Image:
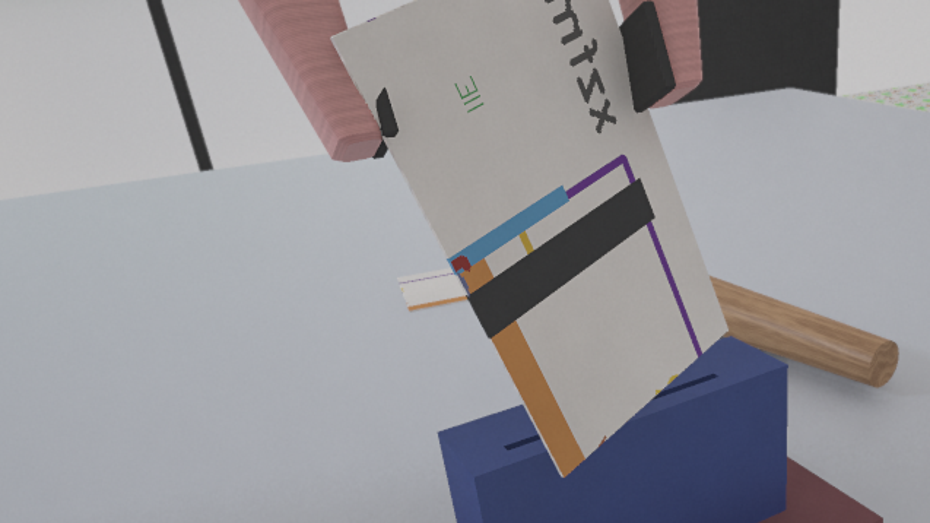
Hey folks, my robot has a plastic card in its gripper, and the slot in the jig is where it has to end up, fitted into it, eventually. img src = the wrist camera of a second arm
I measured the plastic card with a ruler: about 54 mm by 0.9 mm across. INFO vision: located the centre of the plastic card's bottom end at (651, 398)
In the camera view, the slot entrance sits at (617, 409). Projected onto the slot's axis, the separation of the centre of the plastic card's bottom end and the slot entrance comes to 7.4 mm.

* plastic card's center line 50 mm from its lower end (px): (556, 180)
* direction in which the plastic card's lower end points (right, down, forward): [0.36, 0.81, 0.47]
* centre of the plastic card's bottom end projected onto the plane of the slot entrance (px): (653, 428)
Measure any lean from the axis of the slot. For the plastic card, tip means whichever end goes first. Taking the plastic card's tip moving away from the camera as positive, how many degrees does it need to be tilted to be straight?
-2°
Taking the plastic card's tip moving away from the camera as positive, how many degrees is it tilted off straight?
2°
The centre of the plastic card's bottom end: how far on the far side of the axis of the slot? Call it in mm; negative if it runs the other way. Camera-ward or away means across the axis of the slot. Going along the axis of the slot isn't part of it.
-10
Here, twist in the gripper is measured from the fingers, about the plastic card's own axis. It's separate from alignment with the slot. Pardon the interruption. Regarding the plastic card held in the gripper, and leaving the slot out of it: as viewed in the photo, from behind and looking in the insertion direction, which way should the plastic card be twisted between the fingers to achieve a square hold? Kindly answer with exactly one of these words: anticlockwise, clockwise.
clockwise
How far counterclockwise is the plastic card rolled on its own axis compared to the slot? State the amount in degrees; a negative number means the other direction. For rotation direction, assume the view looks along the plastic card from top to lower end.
14
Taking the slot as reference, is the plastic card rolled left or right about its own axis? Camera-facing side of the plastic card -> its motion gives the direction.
right
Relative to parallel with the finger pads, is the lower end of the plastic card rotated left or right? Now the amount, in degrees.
right, 16°
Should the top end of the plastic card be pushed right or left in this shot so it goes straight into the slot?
Right.
